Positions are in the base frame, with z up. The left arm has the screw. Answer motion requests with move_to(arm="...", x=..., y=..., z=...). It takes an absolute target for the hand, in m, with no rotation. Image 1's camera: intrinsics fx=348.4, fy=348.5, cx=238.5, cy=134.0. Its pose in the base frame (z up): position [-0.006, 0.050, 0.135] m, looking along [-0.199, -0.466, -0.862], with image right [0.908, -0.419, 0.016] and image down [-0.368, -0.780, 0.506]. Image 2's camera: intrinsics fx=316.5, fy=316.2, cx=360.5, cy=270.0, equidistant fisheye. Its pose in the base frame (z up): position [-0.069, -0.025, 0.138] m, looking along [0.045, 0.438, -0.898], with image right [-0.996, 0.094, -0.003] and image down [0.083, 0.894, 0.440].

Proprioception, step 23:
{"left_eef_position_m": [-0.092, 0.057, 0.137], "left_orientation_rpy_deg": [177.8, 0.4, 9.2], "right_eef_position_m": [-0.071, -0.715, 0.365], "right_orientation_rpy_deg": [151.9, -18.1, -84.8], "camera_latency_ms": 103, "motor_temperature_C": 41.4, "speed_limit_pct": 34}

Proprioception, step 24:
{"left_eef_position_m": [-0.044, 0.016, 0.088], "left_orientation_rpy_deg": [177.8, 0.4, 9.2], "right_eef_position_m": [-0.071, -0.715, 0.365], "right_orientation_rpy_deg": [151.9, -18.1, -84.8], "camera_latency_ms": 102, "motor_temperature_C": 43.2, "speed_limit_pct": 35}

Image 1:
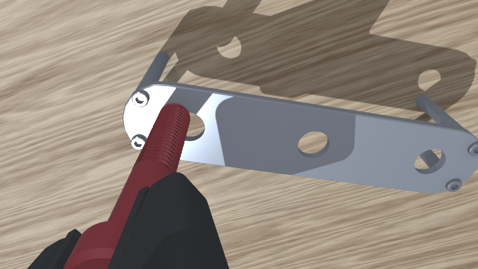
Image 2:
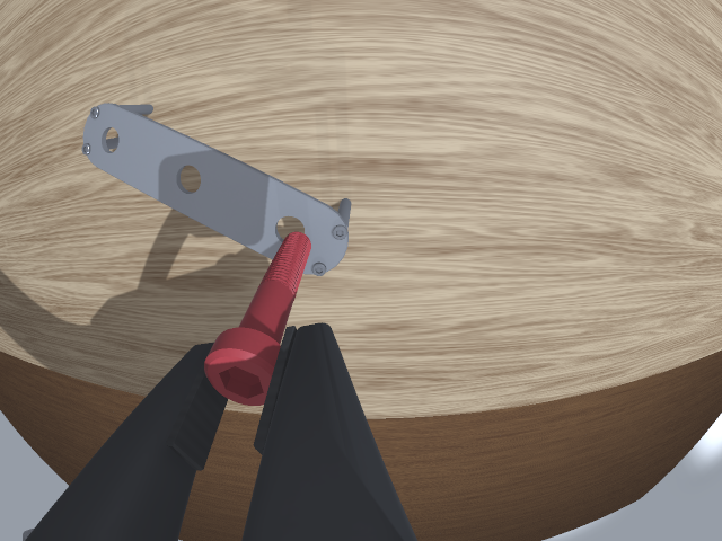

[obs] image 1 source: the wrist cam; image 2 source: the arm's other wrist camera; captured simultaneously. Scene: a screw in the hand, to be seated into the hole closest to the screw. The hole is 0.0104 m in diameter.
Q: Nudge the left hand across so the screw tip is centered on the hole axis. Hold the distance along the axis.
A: move_to(arm="left", x=-0.042, y=0.011, z=0.088)

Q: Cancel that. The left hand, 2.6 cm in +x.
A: move_to(arm="left", x=-0.018, y=0.016, z=0.088)

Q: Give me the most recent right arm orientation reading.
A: [151.9, -18.1, -84.8]
